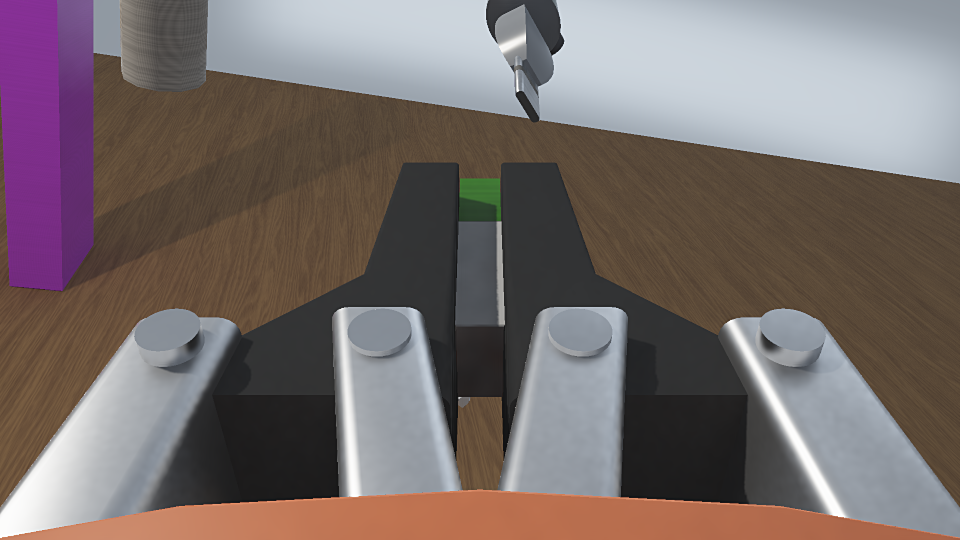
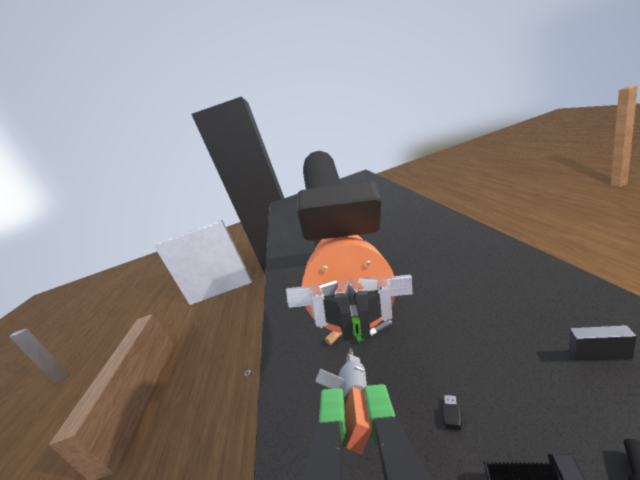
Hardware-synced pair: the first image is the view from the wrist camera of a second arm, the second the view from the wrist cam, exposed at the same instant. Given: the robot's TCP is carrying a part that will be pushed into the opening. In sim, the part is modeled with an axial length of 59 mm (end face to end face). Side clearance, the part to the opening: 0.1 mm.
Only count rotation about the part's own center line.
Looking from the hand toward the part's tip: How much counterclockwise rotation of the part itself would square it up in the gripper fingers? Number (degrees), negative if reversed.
29
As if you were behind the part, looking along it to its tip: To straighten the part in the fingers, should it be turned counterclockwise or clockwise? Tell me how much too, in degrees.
counterclockwise, 29°
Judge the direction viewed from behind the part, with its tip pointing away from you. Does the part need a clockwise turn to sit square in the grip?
no
